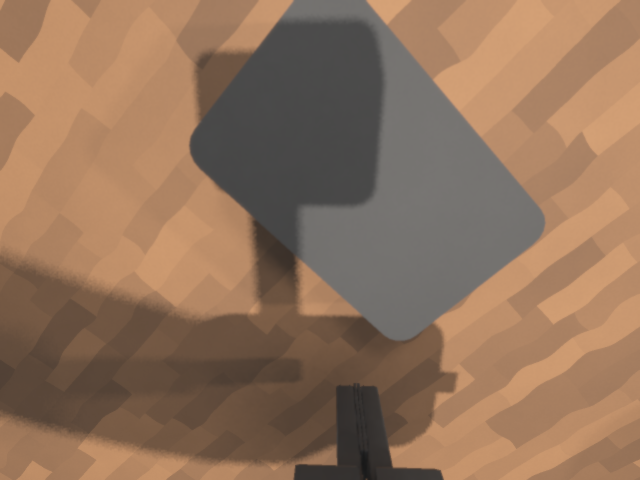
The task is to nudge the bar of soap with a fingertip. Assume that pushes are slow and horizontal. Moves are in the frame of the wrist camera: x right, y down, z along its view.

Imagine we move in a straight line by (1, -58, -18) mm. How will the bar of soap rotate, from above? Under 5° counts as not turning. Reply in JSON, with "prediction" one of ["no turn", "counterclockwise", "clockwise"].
{"prediction": "counterclockwise"}

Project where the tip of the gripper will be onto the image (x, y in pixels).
(368, 235)

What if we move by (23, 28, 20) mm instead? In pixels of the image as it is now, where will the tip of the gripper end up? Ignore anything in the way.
(405, 436)
